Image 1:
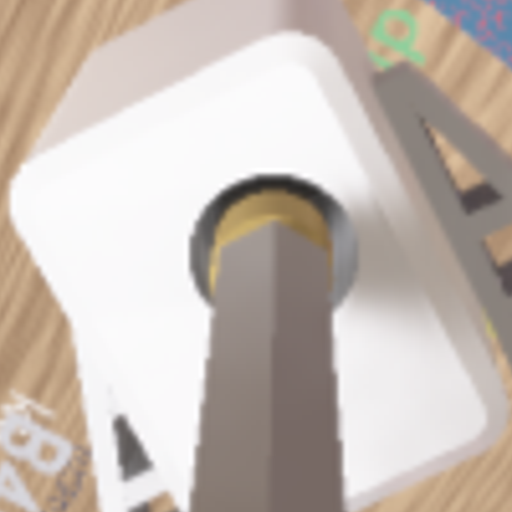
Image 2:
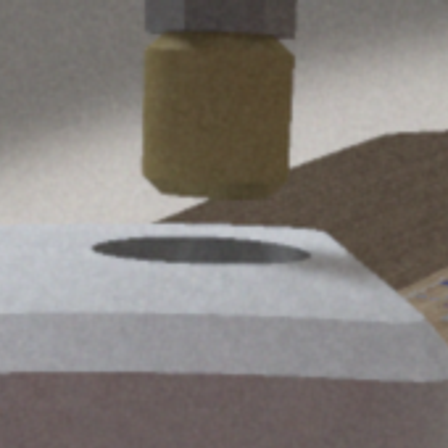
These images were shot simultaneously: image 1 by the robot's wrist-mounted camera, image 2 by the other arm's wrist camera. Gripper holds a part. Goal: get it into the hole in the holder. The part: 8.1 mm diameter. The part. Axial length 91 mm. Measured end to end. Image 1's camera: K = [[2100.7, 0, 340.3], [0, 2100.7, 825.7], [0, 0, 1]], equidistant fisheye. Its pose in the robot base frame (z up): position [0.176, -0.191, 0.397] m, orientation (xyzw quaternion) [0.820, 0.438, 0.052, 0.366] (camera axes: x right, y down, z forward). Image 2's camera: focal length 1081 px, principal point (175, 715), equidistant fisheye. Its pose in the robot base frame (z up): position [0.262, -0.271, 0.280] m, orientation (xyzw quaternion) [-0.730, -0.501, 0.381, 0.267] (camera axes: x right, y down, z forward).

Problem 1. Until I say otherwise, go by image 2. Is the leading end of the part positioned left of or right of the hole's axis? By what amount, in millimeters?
0.6 mm right
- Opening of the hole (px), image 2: (201, 248)
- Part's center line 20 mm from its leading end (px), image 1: (271, 326)
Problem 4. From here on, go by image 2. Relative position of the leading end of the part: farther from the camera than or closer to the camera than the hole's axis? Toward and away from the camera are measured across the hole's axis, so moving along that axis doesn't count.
Farther
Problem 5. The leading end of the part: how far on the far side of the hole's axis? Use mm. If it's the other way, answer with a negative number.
+1.4
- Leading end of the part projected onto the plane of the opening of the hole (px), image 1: (273, 234)
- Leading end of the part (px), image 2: (214, 194)
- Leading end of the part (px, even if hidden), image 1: (273, 244)
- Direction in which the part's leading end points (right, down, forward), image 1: [-0.02, -0.50, 0.86]
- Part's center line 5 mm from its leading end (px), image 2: (217, 106)
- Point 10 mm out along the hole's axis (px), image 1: (271, 293)
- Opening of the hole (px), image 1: (273, 255)
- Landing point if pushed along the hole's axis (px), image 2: (212, 245)
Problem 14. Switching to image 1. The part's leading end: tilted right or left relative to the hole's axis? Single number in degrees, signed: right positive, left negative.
0
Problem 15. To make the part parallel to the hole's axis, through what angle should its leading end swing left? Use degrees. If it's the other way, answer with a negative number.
0
